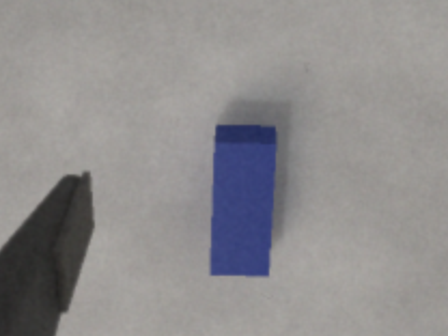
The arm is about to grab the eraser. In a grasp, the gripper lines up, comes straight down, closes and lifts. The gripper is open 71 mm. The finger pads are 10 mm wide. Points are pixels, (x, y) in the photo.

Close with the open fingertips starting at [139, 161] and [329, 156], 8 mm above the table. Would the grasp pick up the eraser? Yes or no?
Yes
